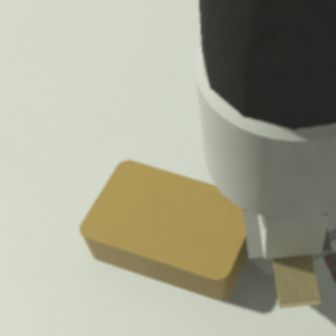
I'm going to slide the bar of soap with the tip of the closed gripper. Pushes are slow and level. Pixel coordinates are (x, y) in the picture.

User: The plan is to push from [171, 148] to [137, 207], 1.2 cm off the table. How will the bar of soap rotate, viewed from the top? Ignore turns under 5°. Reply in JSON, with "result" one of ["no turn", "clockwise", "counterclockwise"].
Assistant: {"result": "counterclockwise"}
